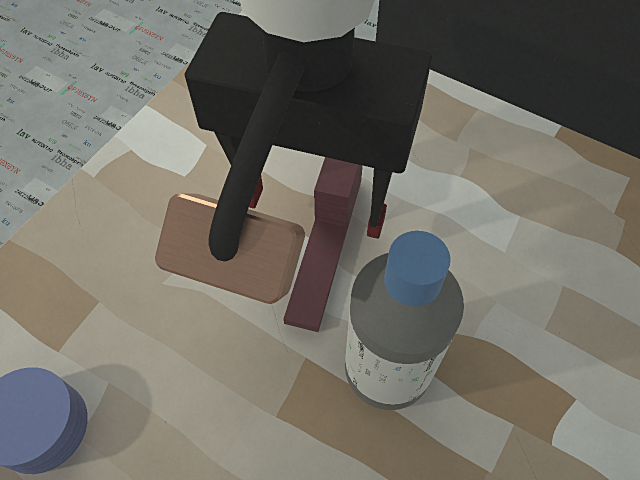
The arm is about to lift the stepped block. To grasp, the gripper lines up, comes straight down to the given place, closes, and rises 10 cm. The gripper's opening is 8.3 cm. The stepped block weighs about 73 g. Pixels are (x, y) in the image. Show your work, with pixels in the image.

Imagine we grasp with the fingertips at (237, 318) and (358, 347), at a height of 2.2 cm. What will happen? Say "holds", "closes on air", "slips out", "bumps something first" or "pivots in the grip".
Way in: a finger hits the bottle at (391, 244).
Answer: bumps something first
